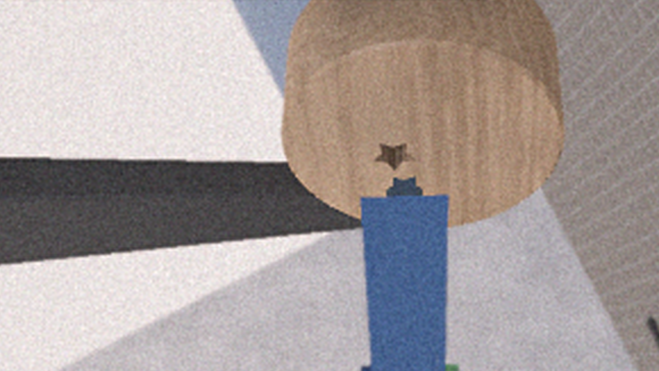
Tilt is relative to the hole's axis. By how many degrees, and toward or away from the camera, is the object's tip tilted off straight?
4 degrees, toward the camera.
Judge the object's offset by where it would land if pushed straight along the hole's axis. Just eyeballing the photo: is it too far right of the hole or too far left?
It's too far right.
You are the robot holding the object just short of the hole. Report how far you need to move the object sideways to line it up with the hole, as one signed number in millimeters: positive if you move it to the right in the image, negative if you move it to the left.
-1.5 mm
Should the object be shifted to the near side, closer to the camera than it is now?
No
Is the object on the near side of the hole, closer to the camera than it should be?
Yes
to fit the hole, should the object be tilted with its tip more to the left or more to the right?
right
